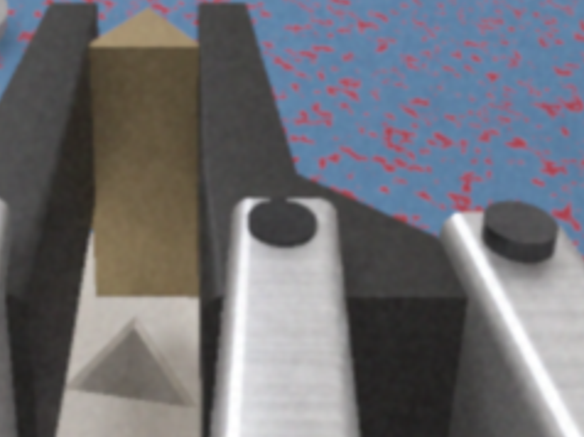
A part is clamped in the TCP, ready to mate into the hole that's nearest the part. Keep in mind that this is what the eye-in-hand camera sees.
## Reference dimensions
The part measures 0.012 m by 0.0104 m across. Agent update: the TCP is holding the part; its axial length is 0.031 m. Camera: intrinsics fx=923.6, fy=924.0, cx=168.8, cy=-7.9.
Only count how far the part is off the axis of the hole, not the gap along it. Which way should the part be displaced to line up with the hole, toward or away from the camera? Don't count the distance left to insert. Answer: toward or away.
toward
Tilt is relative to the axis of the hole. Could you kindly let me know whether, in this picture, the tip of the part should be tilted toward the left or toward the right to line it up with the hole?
The tip should be tilted toward the left.
